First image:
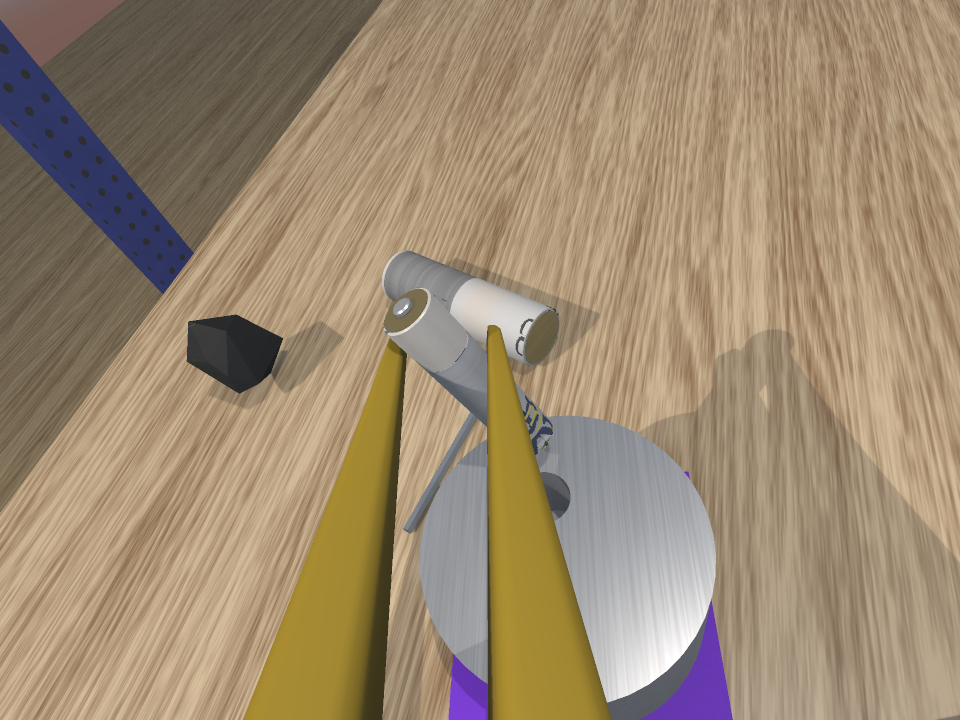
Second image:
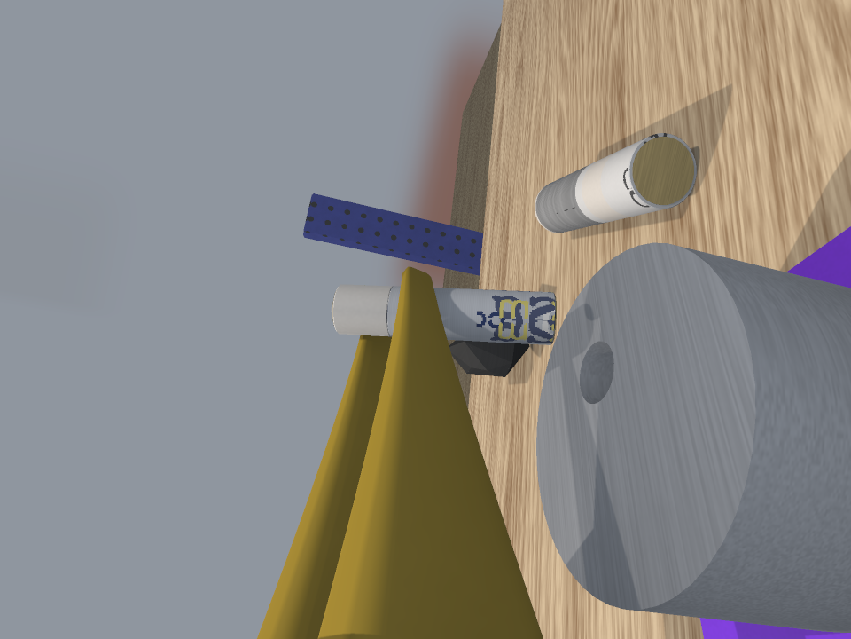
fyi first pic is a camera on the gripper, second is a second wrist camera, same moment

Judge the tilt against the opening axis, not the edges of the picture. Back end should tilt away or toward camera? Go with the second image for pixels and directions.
toward
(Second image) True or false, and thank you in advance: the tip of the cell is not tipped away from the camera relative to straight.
True
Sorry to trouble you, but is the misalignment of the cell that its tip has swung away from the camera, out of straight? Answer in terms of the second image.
No
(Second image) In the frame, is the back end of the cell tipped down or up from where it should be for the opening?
down
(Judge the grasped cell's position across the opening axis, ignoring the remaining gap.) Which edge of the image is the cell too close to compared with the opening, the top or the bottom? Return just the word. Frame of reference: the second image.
top
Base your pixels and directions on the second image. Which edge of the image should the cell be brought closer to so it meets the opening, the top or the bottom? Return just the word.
bottom
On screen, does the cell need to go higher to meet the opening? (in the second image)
No
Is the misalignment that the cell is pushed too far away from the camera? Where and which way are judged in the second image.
Yes
